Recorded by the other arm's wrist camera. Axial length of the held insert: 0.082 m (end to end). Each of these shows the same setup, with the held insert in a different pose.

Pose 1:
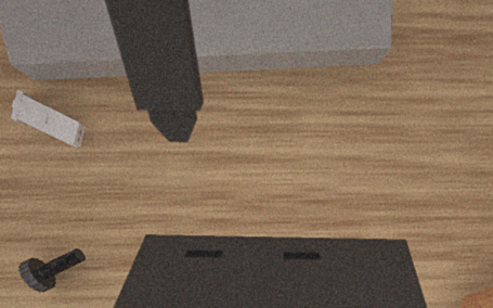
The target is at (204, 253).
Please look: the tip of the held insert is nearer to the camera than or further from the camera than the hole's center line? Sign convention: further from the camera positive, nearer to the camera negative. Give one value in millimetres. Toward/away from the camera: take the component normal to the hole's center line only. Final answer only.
0.1
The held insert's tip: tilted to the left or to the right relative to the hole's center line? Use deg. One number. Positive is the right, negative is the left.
0

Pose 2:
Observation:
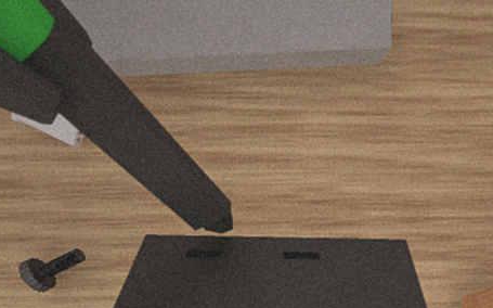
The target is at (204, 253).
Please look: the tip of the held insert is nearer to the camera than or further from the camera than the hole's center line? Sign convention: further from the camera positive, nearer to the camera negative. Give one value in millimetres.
5.6
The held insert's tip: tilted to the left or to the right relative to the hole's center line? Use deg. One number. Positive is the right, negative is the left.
30
